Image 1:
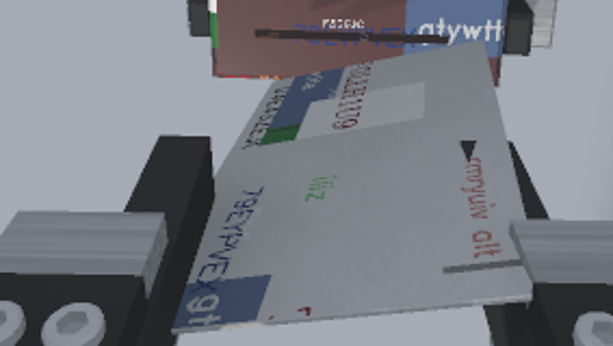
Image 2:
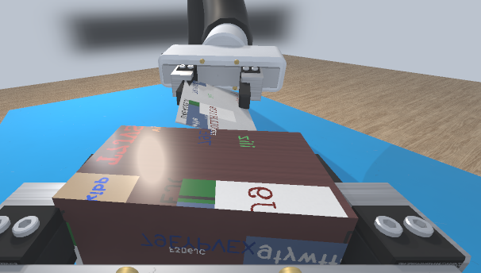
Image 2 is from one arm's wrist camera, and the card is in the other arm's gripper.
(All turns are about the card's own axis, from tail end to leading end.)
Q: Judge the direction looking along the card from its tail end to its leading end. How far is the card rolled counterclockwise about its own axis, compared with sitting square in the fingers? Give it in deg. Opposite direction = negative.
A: 16.2
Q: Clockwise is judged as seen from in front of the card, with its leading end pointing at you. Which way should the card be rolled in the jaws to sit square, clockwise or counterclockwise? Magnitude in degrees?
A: Counterclockwise, 16.2 degrees
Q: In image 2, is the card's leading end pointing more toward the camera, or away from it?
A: Toward
